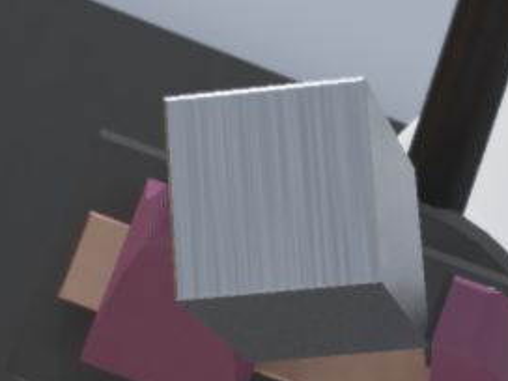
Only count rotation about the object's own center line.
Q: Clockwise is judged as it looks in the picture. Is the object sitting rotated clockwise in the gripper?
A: no
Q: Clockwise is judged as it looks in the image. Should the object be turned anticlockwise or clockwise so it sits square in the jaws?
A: clockwise
